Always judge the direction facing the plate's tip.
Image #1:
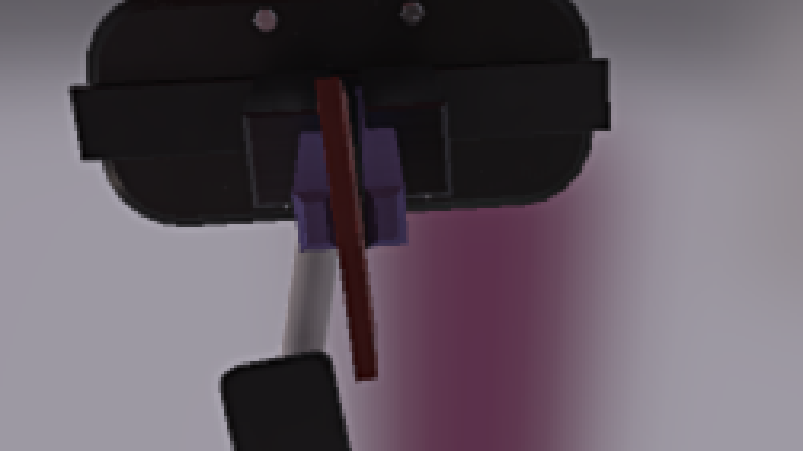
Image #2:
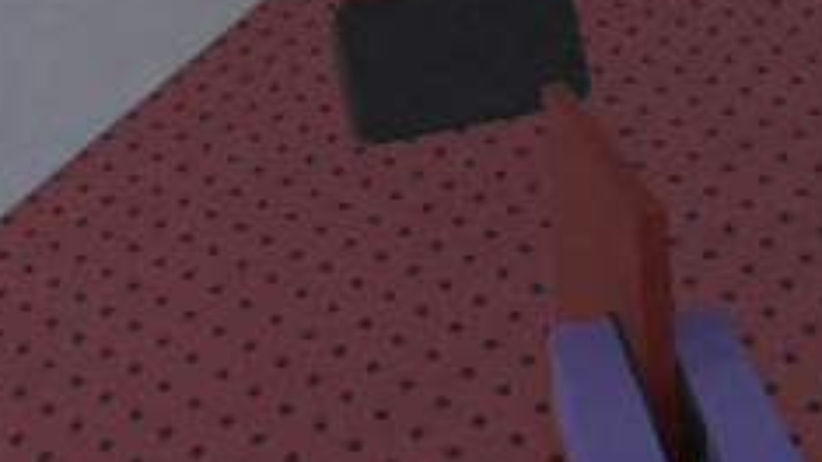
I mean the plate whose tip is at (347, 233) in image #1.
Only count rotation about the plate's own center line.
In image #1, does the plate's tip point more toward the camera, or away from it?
toward
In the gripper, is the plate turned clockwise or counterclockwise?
counterclockwise
